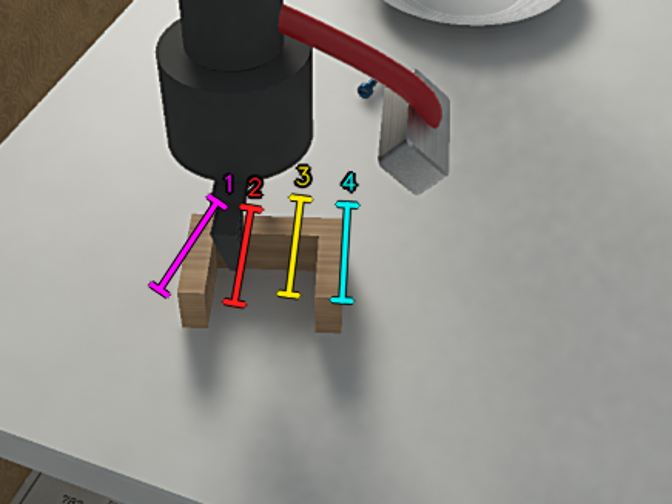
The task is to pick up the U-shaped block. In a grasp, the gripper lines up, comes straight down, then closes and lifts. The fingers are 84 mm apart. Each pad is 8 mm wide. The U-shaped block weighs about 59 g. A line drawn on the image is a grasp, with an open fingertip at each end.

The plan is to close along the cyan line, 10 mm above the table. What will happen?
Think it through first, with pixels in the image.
Open fingertips: (342, 300) and (347, 204)
Way in: a finger hits the U-shaped block at (343, 276).
Answer: A finger hits the U-shaped block on the way in.
